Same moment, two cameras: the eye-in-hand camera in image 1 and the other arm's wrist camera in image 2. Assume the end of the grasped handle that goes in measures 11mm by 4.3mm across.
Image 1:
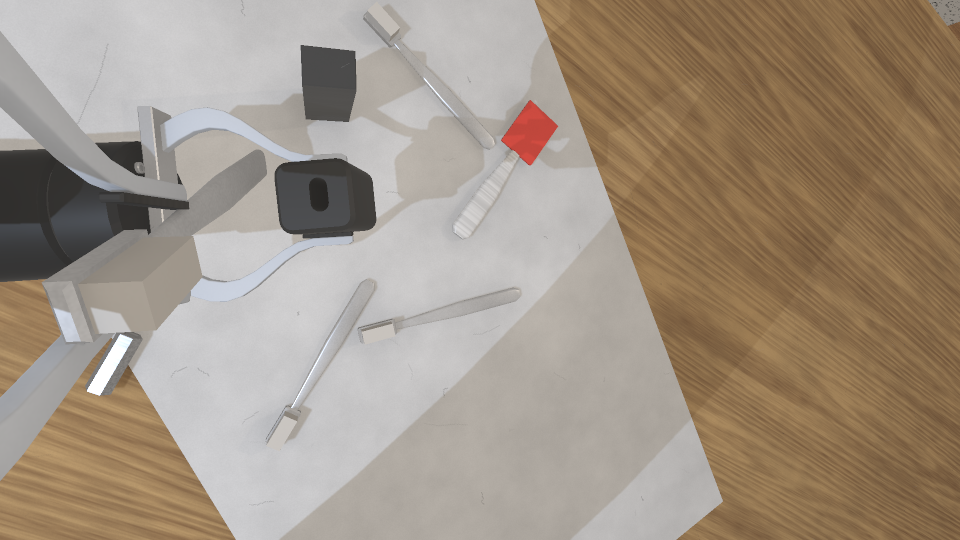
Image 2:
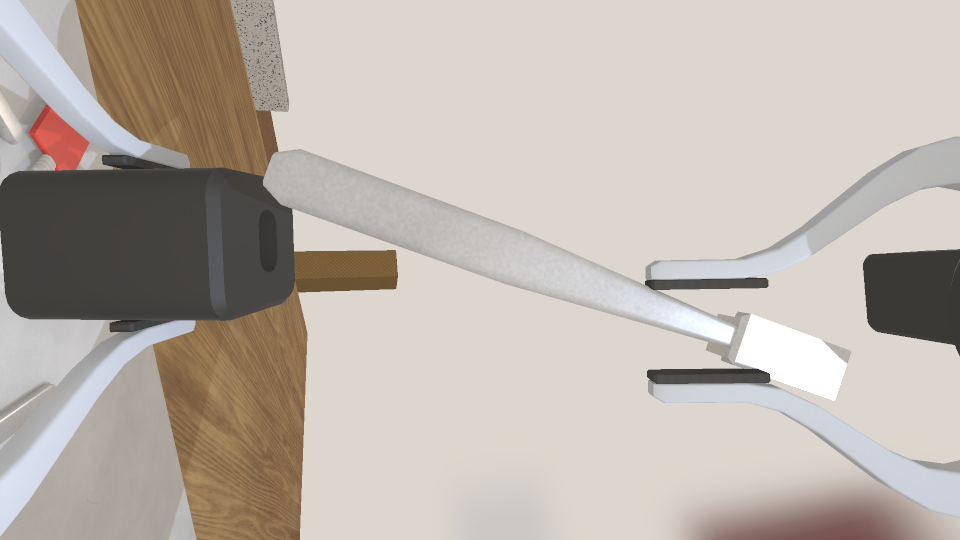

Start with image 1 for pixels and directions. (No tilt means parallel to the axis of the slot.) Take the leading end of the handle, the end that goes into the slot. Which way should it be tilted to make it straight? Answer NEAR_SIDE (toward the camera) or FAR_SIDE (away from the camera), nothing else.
NEAR_SIDE
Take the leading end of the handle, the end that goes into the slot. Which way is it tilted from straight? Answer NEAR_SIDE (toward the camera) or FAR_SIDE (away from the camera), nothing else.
FAR_SIDE
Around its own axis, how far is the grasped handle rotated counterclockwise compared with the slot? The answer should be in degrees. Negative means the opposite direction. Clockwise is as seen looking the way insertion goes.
-4.8
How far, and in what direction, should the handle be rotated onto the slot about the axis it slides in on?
4.8 degrees counterclockwise
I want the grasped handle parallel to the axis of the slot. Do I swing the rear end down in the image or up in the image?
up
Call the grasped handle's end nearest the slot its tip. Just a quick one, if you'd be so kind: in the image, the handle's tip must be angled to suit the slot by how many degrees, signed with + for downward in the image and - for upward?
+15.7°
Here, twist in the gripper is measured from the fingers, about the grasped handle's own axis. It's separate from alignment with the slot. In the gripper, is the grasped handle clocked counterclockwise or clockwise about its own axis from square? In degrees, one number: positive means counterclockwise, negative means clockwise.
+1.5
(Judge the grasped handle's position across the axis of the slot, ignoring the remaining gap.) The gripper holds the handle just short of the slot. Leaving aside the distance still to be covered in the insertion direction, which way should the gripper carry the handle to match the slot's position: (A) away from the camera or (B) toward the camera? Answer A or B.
B
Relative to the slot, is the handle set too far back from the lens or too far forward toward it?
Too far back from the lens, 21.3 mm.
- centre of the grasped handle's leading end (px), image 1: (262, 161)
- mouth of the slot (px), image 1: (318, 194)
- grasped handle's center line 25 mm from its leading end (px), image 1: (244, 175)
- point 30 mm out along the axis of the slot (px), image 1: (290, 187)
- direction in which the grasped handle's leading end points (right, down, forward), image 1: [-0.18, -0.39, 0.90]
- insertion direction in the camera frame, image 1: [0.00, -0.06, 1.00]
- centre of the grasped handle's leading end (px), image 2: (270, 169)
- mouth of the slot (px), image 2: (268, 241)
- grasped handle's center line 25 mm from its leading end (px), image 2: (398, 215)
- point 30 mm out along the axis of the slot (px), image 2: (398, 240)
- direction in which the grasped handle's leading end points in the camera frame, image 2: [-0.94, -0.33, -0.10]
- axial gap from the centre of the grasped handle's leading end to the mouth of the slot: 10.3 mm
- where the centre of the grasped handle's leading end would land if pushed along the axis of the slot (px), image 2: (216, 170)
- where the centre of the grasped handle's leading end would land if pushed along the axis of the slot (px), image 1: (273, 165)
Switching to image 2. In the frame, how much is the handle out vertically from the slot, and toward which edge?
14.5 mm, toward the top edge
